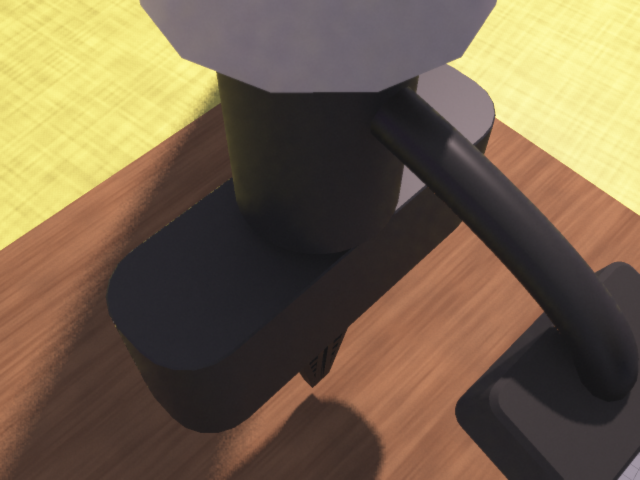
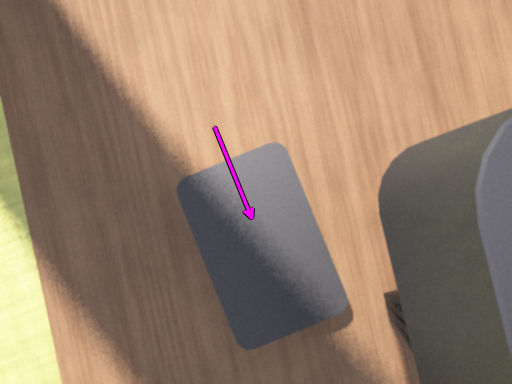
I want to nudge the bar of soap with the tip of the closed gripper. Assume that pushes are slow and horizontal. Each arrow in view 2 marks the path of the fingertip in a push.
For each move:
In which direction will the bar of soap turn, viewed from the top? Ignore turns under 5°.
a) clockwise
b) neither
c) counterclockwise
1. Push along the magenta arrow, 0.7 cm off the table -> b
